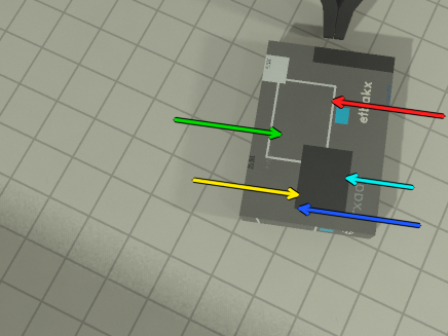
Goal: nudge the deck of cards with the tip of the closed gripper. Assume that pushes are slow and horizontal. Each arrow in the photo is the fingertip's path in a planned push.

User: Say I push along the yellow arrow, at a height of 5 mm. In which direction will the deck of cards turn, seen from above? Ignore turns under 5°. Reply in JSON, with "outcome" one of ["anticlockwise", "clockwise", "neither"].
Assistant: {"outcome": "anticlockwise"}
